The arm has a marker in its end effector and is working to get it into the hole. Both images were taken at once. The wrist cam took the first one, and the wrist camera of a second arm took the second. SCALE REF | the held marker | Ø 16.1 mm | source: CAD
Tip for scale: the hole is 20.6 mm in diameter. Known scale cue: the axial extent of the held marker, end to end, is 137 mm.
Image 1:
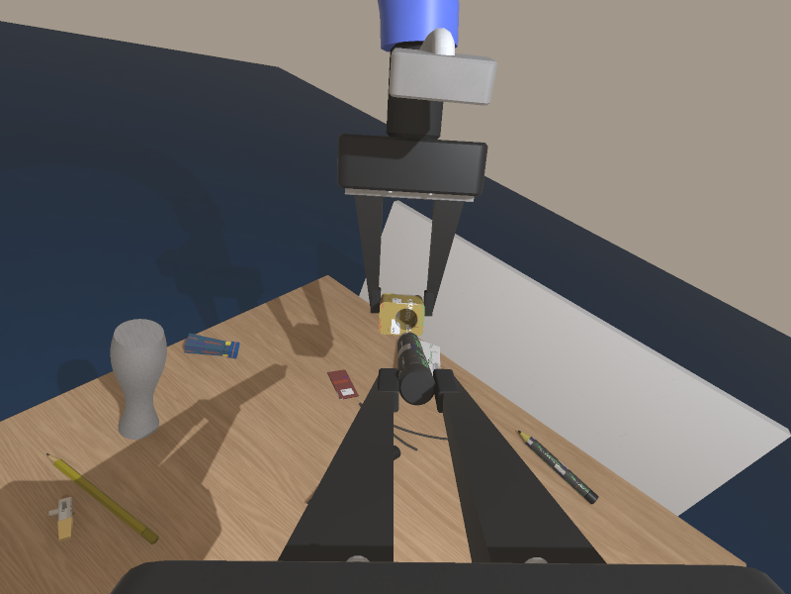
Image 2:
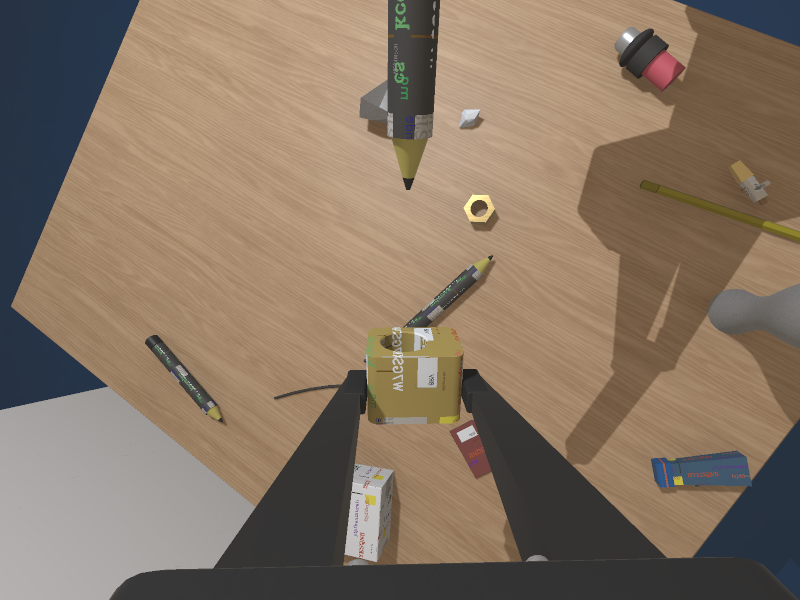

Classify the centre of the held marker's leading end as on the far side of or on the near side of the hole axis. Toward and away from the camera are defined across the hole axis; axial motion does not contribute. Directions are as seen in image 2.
Near side

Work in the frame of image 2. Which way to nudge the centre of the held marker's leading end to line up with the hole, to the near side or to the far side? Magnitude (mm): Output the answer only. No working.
5.3 mm to the far side

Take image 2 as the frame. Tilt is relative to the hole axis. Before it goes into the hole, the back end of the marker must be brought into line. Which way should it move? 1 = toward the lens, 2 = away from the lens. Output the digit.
2

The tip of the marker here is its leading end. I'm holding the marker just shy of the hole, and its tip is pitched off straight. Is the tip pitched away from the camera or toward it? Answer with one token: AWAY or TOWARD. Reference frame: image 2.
AWAY
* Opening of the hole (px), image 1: (406, 319)
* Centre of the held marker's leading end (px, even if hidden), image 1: (407, 339)
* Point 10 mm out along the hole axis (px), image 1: (406, 323)
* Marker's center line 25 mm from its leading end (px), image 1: (408, 344)
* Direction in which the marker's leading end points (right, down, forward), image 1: [0.00, -0.06, 1.00]
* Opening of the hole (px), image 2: (404, 341)
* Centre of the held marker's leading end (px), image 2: (408, 189)
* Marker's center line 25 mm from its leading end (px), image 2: (410, 118)
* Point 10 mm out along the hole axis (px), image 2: (404, 320)
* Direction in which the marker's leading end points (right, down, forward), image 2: [-0.02, 0.85, 0.52]
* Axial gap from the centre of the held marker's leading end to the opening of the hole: 66.1 mm
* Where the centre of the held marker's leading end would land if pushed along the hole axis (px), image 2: (406, 346)
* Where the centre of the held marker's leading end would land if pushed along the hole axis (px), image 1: (405, 314)
